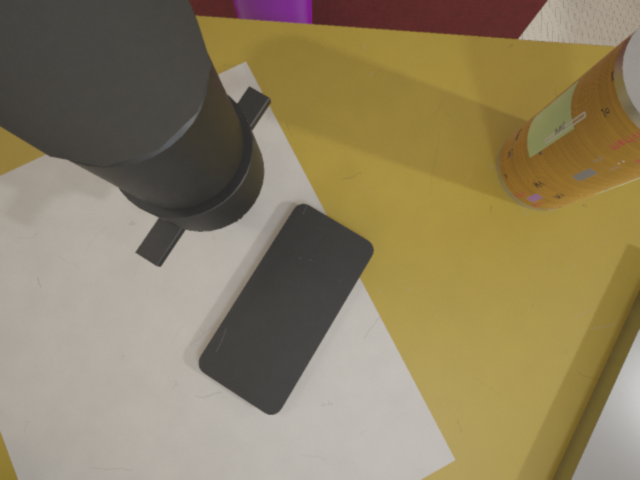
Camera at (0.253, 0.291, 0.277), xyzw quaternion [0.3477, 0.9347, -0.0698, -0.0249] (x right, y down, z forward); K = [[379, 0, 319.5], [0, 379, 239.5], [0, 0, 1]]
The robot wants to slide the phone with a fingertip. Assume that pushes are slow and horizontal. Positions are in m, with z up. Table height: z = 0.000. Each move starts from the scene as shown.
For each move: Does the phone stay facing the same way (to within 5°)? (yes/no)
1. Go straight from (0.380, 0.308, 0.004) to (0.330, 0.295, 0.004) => yes
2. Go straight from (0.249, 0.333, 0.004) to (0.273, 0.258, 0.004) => no
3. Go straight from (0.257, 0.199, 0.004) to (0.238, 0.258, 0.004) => no
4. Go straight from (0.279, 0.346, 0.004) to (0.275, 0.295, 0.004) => yes
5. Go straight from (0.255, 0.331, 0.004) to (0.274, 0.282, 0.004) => yes
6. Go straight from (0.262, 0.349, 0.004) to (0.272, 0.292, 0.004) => yes
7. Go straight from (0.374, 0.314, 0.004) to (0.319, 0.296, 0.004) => yes
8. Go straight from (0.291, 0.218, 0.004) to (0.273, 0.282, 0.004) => yes
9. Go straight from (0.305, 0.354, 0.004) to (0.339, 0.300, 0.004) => no
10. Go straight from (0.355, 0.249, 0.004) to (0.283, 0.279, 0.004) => no
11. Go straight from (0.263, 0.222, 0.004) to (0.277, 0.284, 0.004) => yes
